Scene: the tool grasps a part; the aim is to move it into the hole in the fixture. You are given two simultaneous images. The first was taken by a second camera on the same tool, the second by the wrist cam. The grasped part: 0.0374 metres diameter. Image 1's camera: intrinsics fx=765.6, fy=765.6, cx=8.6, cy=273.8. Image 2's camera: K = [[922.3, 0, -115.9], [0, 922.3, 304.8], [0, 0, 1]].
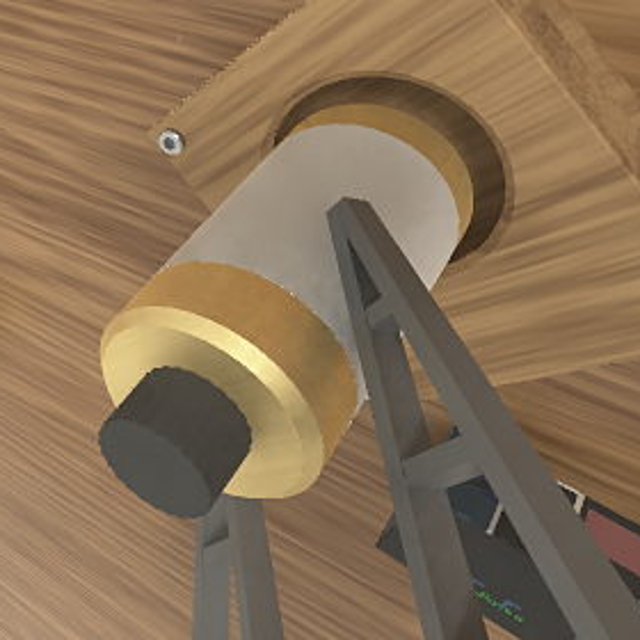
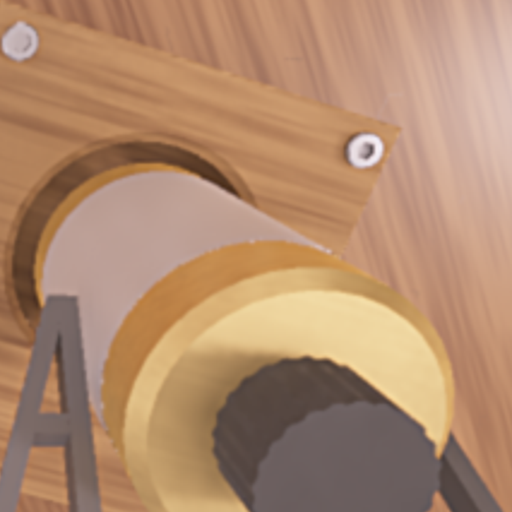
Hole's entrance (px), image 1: (374, 184)
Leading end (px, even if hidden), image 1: (370, 186)
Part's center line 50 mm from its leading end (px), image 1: (252, 339)
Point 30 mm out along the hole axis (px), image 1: (309, 268)
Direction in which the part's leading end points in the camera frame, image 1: [0.64, -0.56, 0.53]
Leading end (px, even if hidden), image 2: (135, 263)
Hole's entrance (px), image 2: (133, 263)
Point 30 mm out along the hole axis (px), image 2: (184, 317)
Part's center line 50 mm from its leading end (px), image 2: (234, 368)
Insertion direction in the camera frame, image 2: [0.00, -0.32, 0.95]
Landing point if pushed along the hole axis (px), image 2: (133, 261)
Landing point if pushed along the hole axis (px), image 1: (372, 183)
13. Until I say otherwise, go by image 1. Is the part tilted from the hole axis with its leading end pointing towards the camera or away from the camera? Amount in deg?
0°
